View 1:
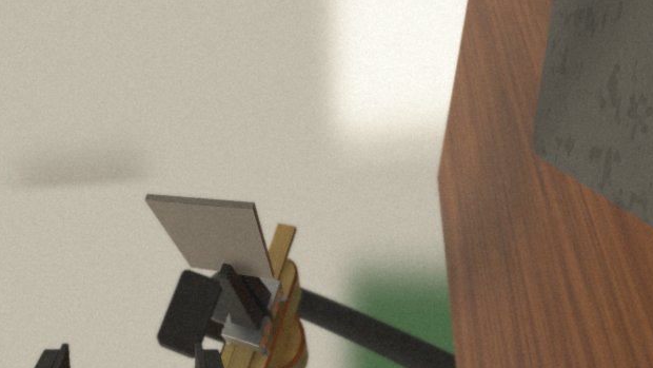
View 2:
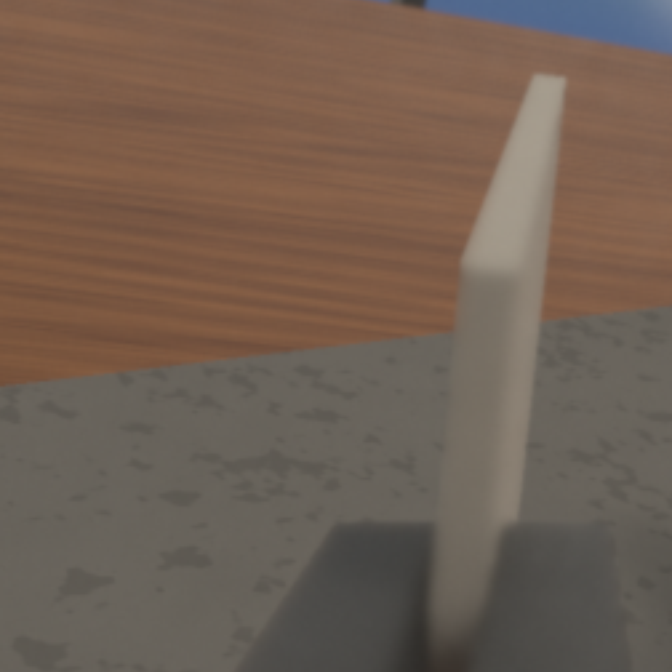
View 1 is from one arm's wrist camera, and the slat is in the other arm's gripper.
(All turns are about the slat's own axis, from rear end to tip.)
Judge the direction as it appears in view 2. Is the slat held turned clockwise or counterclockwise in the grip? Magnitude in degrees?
7° clockwise
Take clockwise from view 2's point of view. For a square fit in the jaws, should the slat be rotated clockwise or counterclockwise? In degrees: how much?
7° counterclockwise
